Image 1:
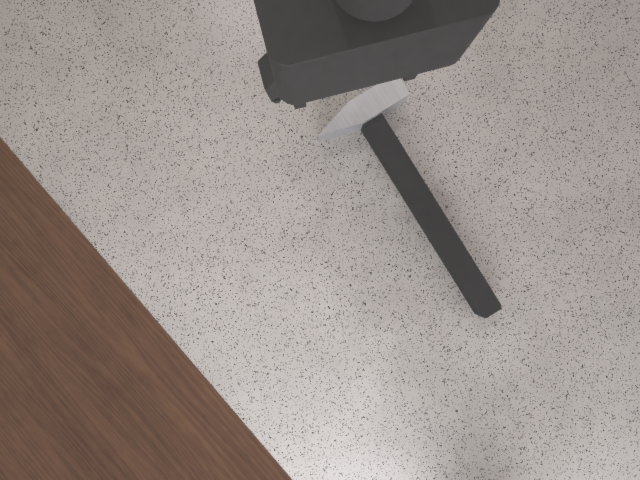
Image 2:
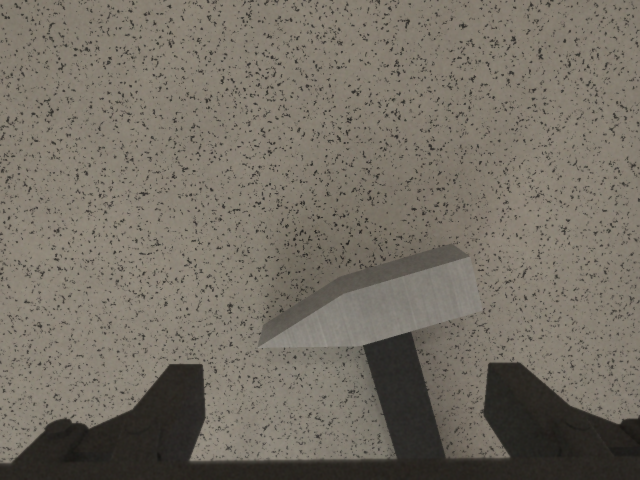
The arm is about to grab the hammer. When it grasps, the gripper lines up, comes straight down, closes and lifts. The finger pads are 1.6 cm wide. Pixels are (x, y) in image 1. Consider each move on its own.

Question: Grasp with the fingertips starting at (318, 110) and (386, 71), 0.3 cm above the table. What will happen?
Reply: The fingers miss it, and close on air.

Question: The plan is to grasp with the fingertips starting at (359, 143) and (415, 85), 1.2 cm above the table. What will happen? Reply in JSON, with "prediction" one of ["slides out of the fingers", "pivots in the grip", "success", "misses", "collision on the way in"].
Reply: {"prediction": "success"}

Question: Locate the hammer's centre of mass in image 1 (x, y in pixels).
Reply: (375, 122)

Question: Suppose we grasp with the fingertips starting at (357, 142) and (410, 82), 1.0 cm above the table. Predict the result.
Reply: It's held firmly, and lifts cleanly.

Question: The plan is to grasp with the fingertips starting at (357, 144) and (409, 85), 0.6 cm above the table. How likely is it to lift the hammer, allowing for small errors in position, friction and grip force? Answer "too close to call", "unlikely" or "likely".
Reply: likely

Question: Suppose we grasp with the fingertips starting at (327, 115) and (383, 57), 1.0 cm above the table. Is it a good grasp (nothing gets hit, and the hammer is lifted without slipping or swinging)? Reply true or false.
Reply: false

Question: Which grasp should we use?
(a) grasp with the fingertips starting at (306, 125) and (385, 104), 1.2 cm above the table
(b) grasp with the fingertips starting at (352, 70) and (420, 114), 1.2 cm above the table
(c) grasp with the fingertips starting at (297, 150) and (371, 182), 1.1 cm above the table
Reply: (b)

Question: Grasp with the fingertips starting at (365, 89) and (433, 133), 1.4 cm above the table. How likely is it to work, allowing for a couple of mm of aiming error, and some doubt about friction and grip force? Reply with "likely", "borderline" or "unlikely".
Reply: borderline
